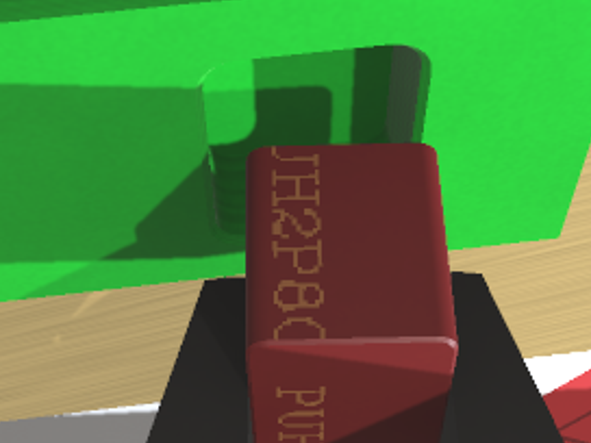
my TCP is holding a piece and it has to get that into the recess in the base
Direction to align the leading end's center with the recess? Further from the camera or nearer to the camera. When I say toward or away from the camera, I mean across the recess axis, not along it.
nearer

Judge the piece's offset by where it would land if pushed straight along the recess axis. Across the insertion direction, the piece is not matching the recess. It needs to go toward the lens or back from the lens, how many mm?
Toward the lens, 4.8 mm.

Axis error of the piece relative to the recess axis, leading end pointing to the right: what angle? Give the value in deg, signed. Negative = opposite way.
6.2

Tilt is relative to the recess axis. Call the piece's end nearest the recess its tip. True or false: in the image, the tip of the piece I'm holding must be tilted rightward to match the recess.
False

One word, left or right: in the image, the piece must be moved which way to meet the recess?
left

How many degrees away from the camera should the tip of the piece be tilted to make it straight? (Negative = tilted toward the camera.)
-3.2°

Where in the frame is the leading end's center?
(339,224)

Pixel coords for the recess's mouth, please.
(312,155)

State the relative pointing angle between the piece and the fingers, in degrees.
0.0

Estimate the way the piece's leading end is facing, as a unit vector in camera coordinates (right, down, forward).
[-0.01, -0.85, 0.53]

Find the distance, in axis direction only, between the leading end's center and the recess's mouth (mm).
5.7

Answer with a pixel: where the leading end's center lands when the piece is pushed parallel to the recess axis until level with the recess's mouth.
(331,180)
